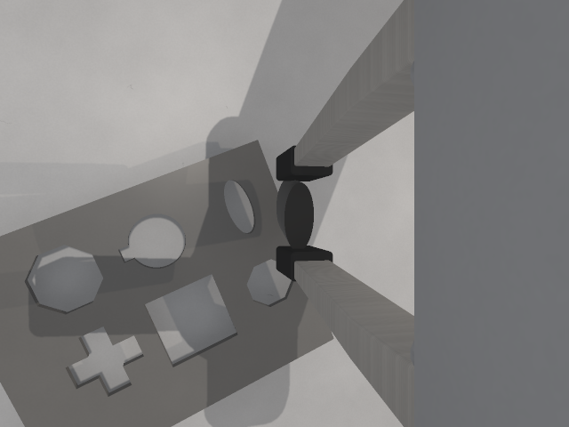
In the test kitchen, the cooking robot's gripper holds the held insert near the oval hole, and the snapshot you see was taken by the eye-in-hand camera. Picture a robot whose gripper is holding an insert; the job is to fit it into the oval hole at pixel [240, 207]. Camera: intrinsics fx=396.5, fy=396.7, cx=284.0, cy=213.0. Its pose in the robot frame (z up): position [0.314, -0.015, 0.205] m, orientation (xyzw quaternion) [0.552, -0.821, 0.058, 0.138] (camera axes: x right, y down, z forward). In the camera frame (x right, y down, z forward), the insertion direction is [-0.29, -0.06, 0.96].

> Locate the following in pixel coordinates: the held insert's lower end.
[288, 206]

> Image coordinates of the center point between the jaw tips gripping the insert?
[294, 213]

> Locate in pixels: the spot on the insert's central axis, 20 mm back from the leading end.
[294, 212]

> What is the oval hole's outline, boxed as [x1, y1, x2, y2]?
[224, 179, 255, 233]

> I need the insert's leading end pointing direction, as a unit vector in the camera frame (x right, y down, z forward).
[-0.11, -0.14, 0.98]

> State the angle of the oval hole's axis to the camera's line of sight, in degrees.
10.8

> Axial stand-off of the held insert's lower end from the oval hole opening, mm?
Hard to tell when looking along the axis: about 0 to 18 mm. A side view would settle it.

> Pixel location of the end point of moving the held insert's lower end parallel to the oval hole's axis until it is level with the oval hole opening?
[284, 205]

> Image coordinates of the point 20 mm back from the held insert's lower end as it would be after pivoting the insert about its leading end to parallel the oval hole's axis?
[302, 208]

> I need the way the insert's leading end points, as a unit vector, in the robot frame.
[0.01, -0.20, -0.98]

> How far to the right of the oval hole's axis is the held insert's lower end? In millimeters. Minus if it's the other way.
22.5

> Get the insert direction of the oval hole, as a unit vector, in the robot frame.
[0.00, 0.00, -1.00]

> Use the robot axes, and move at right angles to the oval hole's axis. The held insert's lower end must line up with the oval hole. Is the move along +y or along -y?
+y

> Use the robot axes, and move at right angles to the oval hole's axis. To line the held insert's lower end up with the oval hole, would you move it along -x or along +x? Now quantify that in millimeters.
7.9 mm +x

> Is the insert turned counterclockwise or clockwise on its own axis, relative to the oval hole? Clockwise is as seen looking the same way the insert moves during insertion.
Clockwise

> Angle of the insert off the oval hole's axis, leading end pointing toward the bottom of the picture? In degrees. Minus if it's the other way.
-4.8
